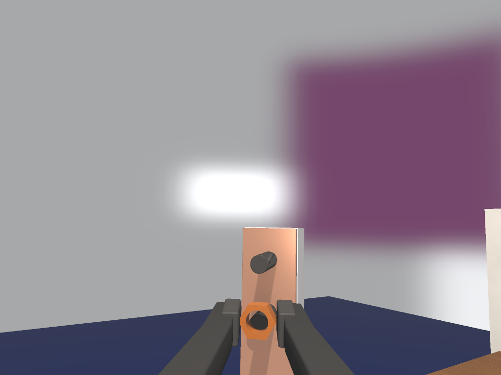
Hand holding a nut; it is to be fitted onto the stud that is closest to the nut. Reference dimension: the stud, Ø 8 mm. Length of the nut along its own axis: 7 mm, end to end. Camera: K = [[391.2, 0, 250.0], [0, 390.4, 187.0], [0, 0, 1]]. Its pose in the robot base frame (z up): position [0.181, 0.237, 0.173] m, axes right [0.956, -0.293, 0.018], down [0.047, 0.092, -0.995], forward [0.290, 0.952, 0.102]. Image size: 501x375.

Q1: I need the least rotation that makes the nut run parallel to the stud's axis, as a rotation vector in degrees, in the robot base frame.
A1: [0, 0, -1]
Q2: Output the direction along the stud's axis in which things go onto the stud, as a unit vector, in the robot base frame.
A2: [0.49, 0.87, 0.00]
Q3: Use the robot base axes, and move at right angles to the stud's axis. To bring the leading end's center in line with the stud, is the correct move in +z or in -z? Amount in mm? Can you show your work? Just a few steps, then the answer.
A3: Move right ≈ -1.0 mm, along [0.87, -0.49, 0.02]
Move down in the image ≈ 2.9 mm, along [0.02, -0.01, -1.00]
z: -1.0 × 0.02 + 2.9 × -1.0 = -2.9 mm
So: -z, 2.9 mm
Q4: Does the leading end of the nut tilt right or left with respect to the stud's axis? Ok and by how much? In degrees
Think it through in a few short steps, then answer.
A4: Leading end at (259, 318)
10 mm back along its center line: (255, 324)
If it were straight, that would be at (254, 324)
The difference has a component of 0.4 px right
At about 2.59 px/mm, that's 0.4 / 2.59 = 0.2 mm
Its back end leans asin(0.2 / 10) = 1° that way, so its leading end points left
So: left, 1°
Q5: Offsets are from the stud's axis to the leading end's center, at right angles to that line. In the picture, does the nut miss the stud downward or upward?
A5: It misses upward in the picture.
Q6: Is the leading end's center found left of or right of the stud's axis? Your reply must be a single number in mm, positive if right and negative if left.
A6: 1.0
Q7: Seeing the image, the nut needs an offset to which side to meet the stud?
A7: The left
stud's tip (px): (258, 324)
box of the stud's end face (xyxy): [249, 315, 267, 334]
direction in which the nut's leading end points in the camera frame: [0.19, 0.10, 0.98]
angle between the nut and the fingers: 12°
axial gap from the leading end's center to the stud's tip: 1.5 mm
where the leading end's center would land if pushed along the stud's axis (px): (260, 317)
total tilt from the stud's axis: 1°
